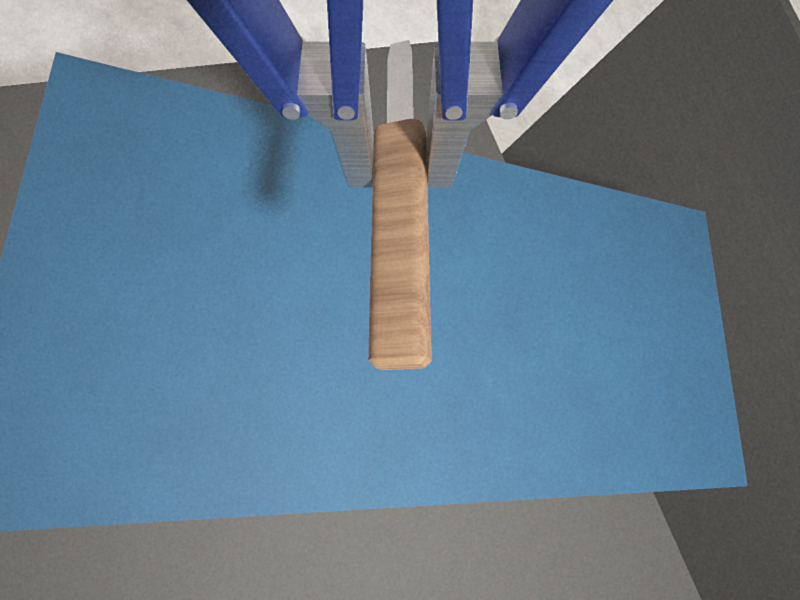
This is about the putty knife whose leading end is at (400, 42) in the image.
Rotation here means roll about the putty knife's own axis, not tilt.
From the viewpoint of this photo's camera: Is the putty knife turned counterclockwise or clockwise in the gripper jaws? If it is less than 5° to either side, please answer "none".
Counterclockwise
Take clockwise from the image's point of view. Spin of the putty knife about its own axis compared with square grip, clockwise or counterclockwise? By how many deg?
Counterclockwise, 15°
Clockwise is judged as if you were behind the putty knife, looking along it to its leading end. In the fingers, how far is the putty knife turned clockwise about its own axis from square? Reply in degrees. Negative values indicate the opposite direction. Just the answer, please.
-15
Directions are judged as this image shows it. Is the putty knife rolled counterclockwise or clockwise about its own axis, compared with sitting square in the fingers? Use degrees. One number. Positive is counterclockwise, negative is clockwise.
15
